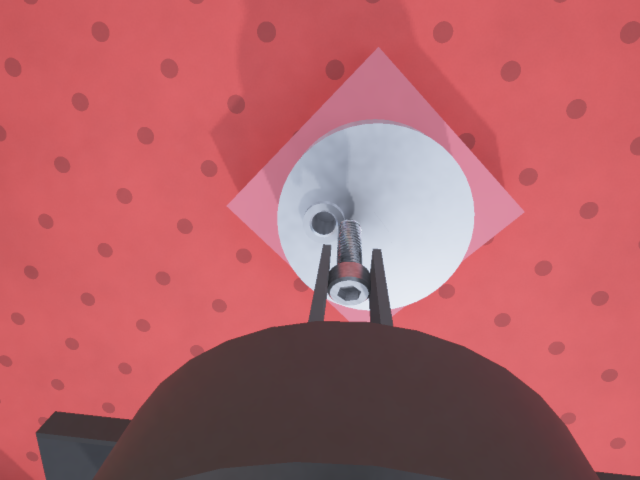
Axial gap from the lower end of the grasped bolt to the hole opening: 1.9 mm
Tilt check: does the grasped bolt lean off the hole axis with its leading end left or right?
Left
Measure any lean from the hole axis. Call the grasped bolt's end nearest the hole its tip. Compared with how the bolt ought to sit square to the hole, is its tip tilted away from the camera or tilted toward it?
Toward it
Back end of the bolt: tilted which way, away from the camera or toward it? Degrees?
Away from the camera, 23°
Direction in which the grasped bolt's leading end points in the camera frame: [0.06, -0.68, 0.74]
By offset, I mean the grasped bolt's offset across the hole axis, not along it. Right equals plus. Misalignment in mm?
11.0 mm
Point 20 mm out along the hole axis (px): (320, 239)
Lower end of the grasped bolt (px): (349, 227)
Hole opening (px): (323, 223)
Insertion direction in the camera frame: [0.08, -0.34, 0.94]
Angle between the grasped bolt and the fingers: 22°
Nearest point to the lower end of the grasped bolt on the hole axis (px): (323, 225)
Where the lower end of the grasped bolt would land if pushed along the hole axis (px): (349, 226)
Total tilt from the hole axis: 23°
